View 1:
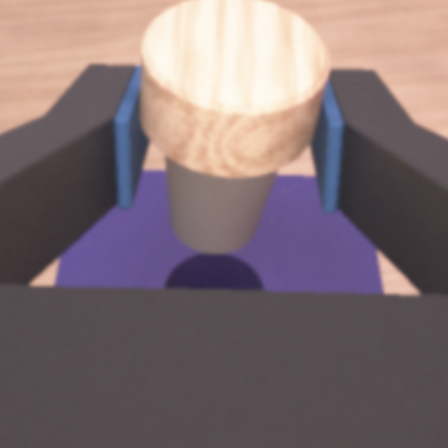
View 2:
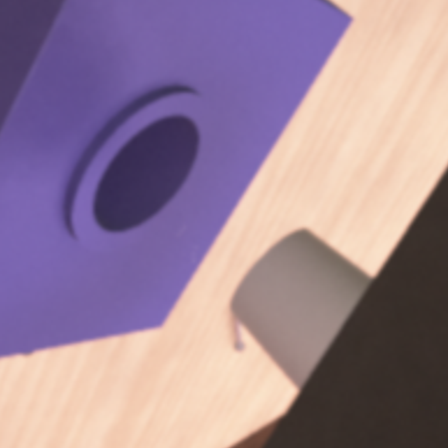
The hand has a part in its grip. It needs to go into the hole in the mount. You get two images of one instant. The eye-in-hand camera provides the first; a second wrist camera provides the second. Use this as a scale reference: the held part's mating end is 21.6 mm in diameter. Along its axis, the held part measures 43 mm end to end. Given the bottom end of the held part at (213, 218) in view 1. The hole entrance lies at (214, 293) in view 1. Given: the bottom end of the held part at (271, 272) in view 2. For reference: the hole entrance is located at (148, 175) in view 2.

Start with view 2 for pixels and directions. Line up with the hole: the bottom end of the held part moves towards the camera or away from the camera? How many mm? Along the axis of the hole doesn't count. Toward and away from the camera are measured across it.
0.4 mm away

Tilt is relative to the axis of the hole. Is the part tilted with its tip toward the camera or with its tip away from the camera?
It's tilted 1.6° with its tip toward the camera.

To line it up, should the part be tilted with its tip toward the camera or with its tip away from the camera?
Tilt it 1.6° with its tip away from the camera.

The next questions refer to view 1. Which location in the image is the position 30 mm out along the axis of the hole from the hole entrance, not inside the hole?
(220, 204)

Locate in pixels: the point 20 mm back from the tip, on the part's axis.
(223, 146)

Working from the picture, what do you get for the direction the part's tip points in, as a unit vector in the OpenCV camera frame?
[-0.10, 0.73, 0.67]

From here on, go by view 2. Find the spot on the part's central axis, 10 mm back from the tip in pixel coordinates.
(318, 315)

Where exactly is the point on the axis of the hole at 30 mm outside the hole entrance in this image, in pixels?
(287, 294)

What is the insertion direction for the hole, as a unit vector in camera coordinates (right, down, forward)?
[-0.75, -0.64, 0.16]

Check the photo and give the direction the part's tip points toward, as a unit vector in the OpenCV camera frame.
[-0.73, -0.68, 0.13]

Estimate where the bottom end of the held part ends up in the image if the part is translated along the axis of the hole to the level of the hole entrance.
(151, 170)

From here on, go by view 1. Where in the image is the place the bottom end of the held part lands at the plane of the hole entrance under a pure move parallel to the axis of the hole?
(209, 293)

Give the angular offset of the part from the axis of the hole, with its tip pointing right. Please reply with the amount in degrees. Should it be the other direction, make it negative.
-2.9
